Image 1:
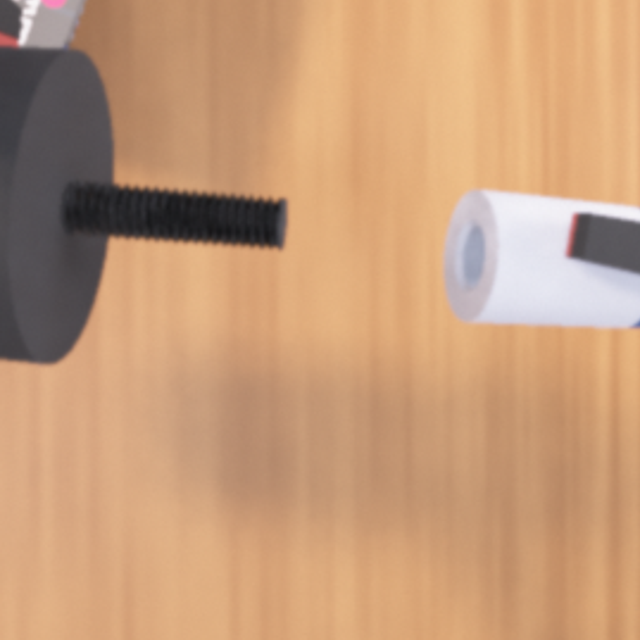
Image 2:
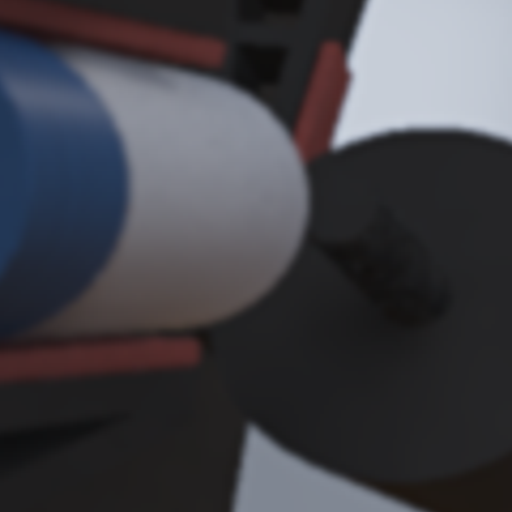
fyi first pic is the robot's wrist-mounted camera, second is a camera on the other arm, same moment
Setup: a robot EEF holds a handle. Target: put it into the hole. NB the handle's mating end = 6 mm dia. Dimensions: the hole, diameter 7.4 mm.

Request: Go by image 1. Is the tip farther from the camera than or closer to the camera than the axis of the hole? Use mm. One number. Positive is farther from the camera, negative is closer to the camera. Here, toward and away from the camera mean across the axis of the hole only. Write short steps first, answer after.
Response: Image 1: tip at (284, 224), hole at (469, 255)
Image 2: tip at (337, 207), hole at (169, 200)
Let g be the gap along the axis, d the offset away from image 1's camera, and s the offset downward in image 1
s ≈ -1.9 mm
In image 1 it looks 20.0 mm out along the axis: 0.91 g + 0.41 d = 20.0
In image 2 it looks -0.4 mm across the axis (down is positive): 1.0 d - 0.01 s = -0.4
Solving: g = 22.2 mm, d = -0.4 mm
So: -0.4

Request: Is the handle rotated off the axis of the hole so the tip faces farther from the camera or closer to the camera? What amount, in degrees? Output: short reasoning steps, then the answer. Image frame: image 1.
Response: If it were straight, the handle would be seen about 76° from end-on
It's seen about 96° from end-on
Its rear end leans 96 - 76 = 20° farther from the camera, so its tip points closer to the camera
So: Closer, 20°

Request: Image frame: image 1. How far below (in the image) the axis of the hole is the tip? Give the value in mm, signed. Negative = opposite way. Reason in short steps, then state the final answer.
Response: Tip at (284, 224), hole at (469, 255)
Gap along the axis ≈ 22.1 mm
Pushed straight in, it lands at (472, 240)
Its miss has a component of 15.7 px up in the image
Scale that way ≈ 8.3 px/mm
Offset = 15.7 / 8.3 = 1.9 mm
So: -1.9

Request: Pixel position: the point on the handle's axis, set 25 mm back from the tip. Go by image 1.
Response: (31, 204)

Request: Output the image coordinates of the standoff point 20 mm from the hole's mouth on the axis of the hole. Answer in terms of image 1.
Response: (302, 243)

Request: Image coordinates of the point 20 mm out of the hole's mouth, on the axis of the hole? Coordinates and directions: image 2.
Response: (298, 210)

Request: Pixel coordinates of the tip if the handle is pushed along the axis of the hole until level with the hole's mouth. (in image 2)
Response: (203, 197)
